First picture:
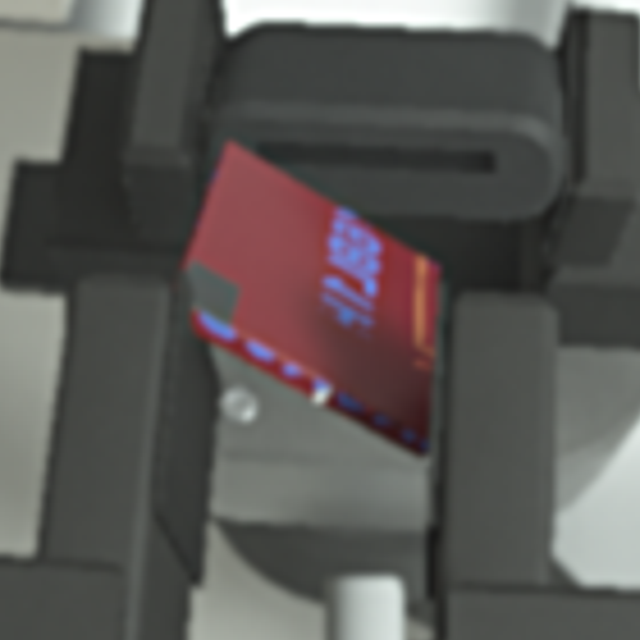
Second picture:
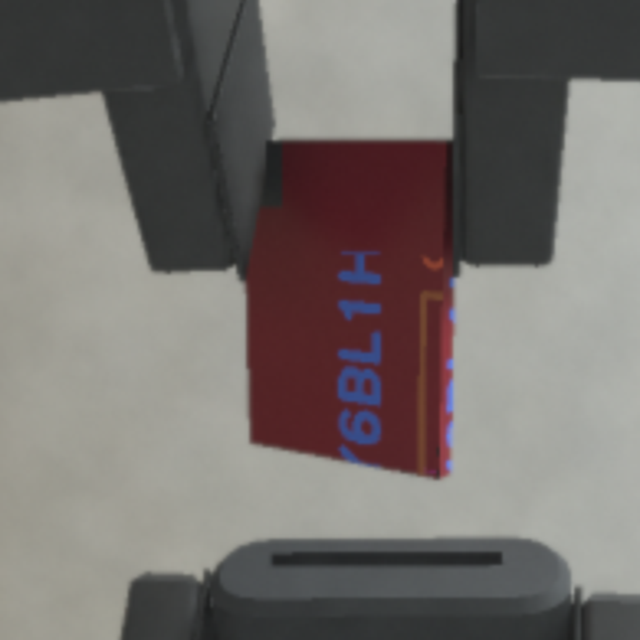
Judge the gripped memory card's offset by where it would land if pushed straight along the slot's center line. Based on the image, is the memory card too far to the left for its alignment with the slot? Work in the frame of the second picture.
Yes
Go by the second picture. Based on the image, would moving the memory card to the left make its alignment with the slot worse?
Yes
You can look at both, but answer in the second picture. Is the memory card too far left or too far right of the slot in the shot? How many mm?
Left, 4 mm
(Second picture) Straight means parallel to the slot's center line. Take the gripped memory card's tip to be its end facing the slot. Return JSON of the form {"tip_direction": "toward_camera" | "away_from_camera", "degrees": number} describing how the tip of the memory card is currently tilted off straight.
{"tip_direction": "toward_camera", "degrees": 12}
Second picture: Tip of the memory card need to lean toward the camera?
No
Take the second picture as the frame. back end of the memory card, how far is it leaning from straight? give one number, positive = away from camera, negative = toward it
+12°
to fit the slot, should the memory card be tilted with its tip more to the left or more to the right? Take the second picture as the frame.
right
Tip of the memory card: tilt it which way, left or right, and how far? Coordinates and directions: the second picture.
2° to the right
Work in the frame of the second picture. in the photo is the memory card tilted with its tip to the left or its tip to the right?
left
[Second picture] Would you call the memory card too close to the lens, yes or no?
No
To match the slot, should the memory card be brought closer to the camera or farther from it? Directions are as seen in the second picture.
Closer
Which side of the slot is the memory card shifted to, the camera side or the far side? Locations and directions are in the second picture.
The far side, 2 mm.
